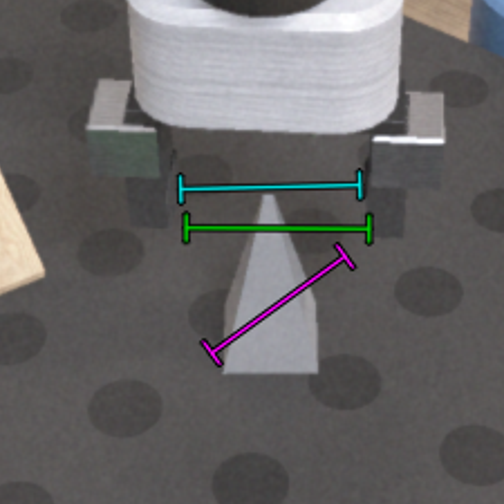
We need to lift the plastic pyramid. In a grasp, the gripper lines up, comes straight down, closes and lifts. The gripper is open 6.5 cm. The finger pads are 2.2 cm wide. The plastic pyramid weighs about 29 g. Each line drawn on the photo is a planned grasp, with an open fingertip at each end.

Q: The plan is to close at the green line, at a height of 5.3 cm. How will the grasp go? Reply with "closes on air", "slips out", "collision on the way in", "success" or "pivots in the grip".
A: success
